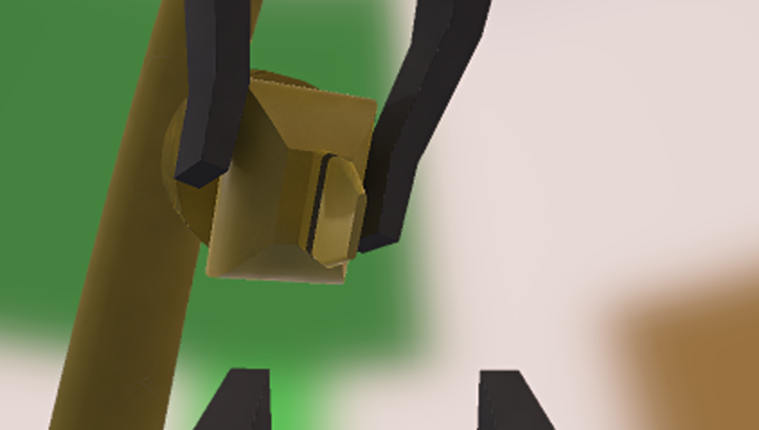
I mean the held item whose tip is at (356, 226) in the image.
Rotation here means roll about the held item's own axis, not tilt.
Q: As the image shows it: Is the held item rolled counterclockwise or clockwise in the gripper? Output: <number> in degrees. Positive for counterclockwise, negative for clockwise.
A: 15
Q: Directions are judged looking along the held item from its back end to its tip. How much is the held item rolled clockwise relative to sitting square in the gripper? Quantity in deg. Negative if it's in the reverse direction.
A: 15
